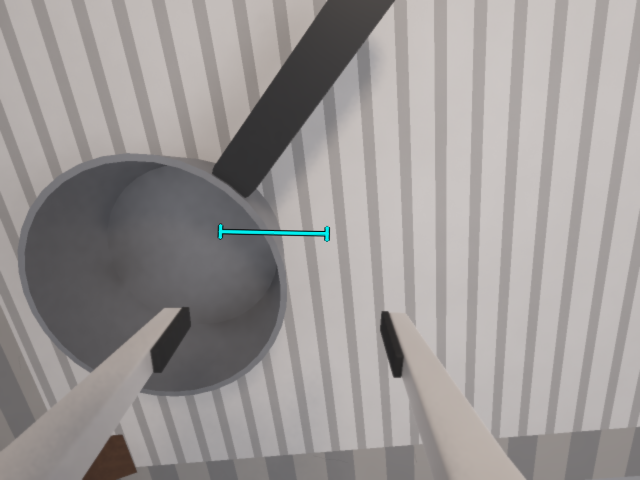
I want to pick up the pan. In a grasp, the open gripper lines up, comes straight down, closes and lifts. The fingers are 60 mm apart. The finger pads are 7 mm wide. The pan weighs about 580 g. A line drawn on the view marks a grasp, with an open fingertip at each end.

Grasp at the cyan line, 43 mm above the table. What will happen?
It swings in the fingers, since they grip too far from its center of mass.
